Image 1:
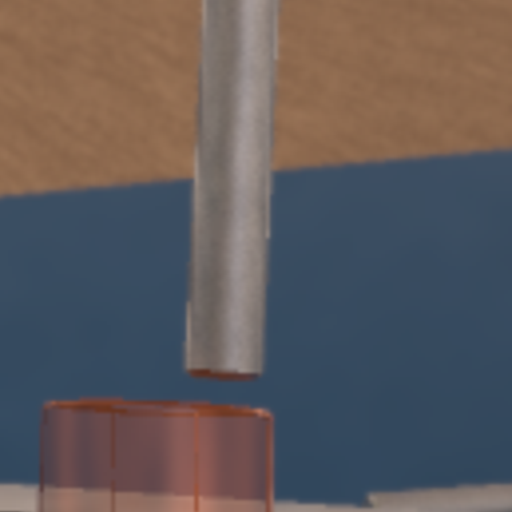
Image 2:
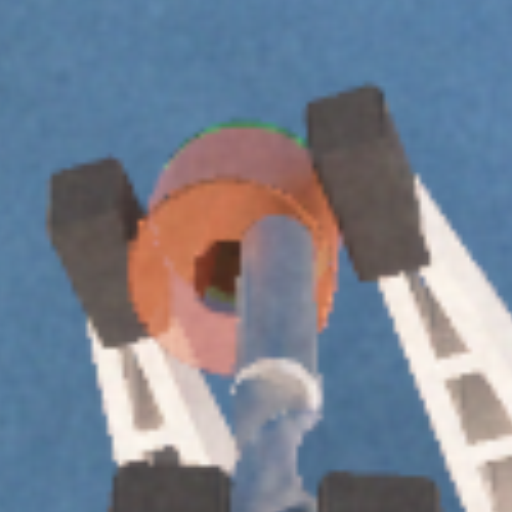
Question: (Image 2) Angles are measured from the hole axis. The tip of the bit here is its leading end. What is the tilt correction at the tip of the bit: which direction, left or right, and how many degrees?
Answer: Right, 4°
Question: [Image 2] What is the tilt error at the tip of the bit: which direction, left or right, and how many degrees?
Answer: Left, 4°
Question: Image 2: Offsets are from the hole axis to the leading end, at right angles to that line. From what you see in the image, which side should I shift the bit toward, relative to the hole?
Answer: The left
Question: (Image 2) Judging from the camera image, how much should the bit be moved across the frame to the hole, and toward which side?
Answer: 3.3 mm toward the left
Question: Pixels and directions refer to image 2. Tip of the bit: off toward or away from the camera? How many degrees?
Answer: Toward, 2°
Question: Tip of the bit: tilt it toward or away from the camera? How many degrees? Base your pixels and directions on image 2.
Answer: Away, 2°
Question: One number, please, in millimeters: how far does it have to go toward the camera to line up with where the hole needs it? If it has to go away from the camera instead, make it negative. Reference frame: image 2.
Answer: -4.4 mm
